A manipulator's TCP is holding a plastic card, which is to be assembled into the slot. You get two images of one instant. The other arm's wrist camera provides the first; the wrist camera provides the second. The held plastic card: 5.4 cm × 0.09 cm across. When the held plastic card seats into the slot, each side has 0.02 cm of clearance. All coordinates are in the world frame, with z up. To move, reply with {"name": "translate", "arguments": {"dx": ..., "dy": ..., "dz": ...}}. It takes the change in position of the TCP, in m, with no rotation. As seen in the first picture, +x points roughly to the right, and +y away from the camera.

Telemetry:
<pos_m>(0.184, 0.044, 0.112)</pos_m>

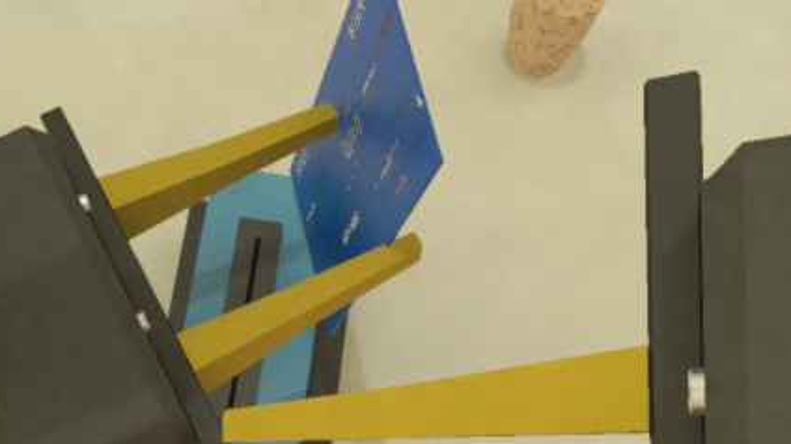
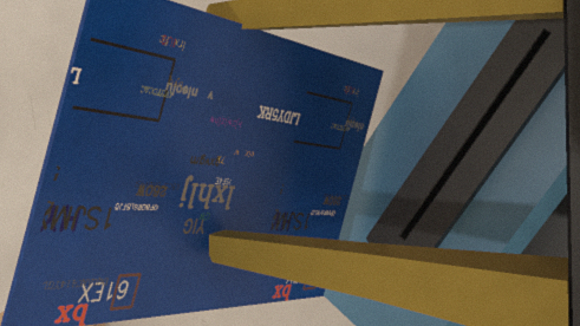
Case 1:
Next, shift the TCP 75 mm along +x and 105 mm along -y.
{"name": "translate", "arguments": {"dx": 0.075, "dy": -0.105, "dz": 0.000}}

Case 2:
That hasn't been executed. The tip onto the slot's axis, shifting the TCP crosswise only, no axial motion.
{"name": "translate", "arguments": {"dx": -0.016, "dy": -0.024, "dz": 0.000}}
